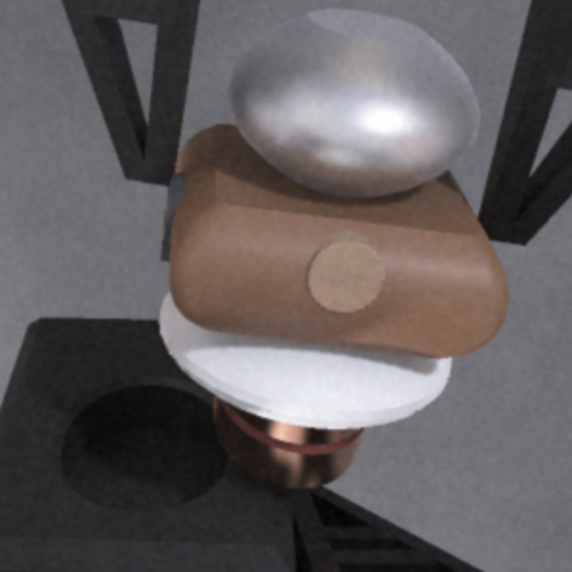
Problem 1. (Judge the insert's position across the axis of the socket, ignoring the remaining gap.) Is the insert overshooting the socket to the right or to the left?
right
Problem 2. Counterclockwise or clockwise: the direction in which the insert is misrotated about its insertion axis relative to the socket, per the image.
counterclockwise
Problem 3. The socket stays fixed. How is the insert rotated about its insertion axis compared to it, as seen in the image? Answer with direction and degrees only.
counterclockwise 2 degrees
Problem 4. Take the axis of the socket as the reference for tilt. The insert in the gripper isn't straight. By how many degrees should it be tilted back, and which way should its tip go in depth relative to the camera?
2°, tip away from the camera
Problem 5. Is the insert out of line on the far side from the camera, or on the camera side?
On the camera side, 1.7 mm.
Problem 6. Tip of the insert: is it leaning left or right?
Left.
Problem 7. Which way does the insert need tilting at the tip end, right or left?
Right
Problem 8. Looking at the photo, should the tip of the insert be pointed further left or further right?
It should be pointed further right.
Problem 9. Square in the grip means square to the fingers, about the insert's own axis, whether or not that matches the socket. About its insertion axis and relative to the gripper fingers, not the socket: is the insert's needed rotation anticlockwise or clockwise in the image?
clockwise
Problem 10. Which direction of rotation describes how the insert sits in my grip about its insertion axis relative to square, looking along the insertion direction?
Counterclockwise
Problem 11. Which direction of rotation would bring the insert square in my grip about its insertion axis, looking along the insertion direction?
Clockwise
